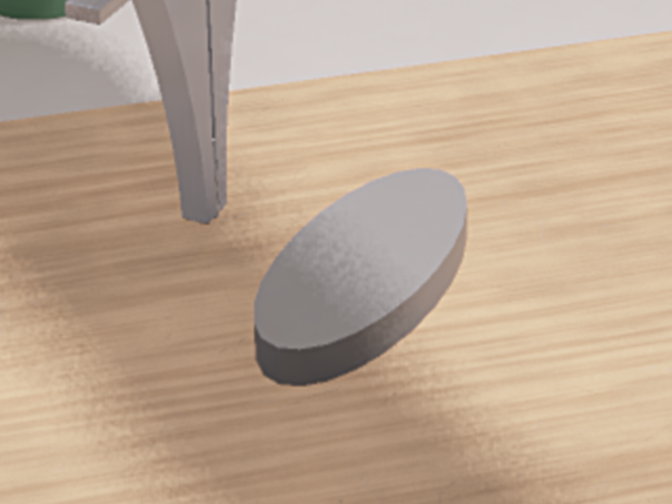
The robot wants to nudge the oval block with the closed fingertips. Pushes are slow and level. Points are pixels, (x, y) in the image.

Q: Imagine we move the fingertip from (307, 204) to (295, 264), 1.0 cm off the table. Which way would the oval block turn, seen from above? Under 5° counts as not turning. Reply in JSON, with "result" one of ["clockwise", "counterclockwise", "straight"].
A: {"result": "counterclockwise"}

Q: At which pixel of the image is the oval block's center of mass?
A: (364, 270)

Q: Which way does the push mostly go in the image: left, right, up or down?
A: down
